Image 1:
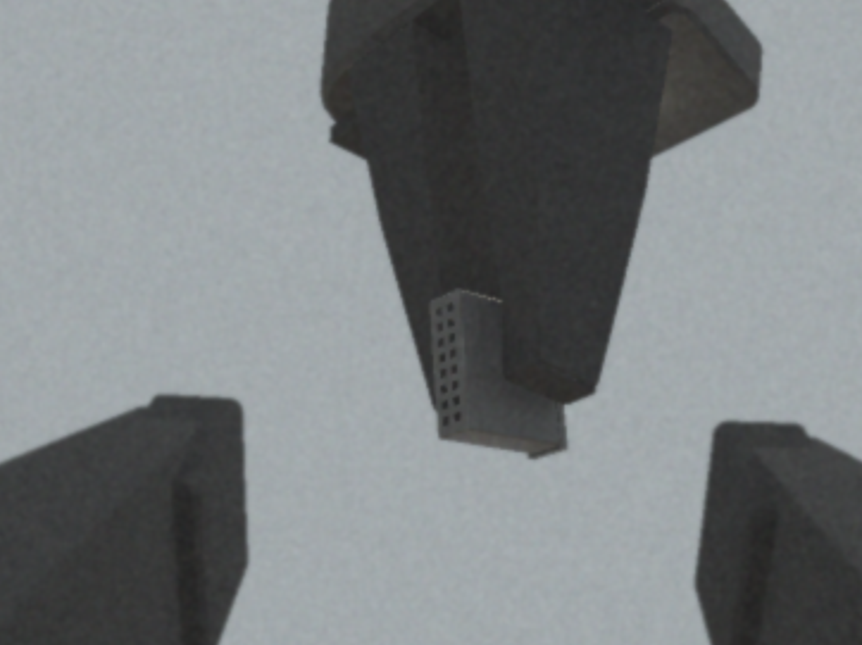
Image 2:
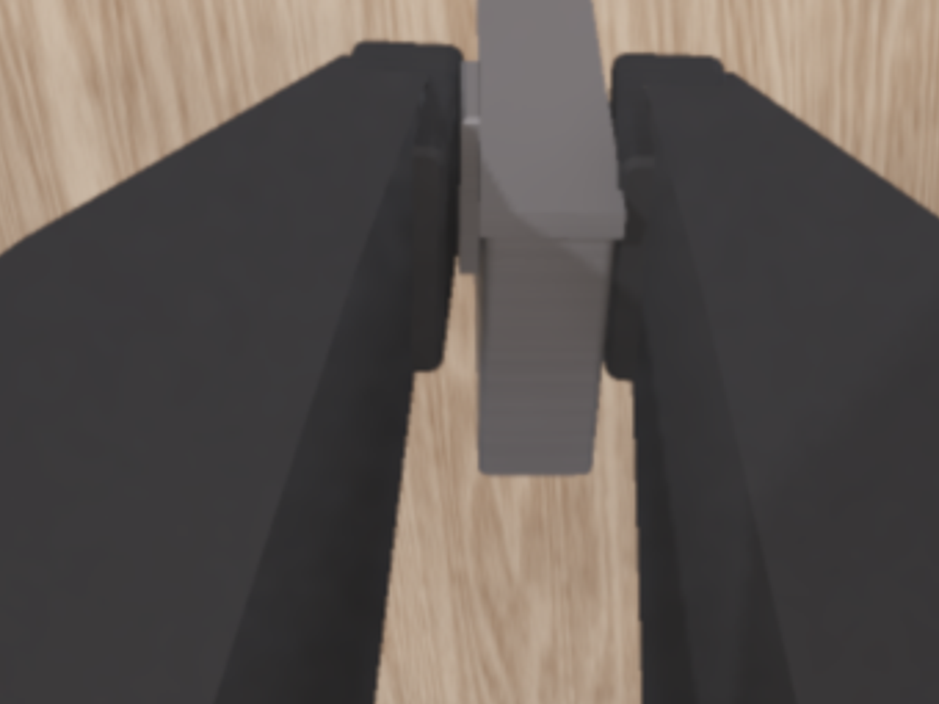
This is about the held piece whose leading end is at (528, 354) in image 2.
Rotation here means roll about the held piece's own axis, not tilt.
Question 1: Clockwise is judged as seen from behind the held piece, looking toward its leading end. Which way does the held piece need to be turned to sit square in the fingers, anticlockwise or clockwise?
clockwise
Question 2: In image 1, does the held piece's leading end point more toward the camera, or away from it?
toward
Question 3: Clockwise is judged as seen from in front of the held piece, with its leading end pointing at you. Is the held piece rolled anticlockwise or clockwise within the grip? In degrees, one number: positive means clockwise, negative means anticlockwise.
4
